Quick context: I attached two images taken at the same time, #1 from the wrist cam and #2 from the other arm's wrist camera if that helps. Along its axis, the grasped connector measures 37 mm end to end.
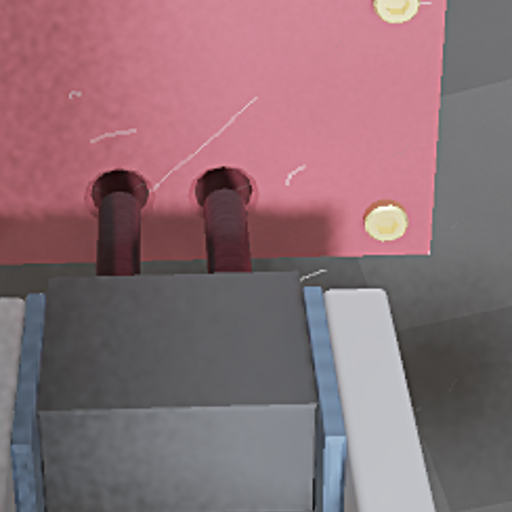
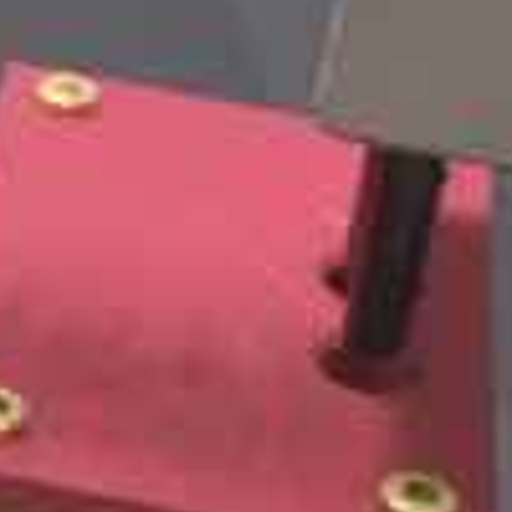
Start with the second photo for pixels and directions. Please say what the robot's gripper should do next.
It's lined up and straight, so slide it straight in.
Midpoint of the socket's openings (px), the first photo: (171, 196)
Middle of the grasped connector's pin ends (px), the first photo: (172, 207)
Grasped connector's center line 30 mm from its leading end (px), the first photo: (177, 406)
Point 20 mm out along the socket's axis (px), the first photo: (174, 317)
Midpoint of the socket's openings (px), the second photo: (368, 320)
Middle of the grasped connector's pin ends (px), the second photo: (374, 298)
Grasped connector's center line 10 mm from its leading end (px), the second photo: (400, 181)
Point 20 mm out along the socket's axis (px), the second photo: (420, 84)
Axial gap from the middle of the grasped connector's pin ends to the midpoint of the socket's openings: 2 mm
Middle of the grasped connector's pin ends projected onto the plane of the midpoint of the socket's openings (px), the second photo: (369, 320)
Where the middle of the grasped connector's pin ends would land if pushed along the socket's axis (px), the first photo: (171, 196)
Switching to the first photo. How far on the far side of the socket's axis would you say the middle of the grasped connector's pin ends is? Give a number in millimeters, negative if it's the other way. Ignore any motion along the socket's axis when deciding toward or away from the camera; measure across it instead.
0
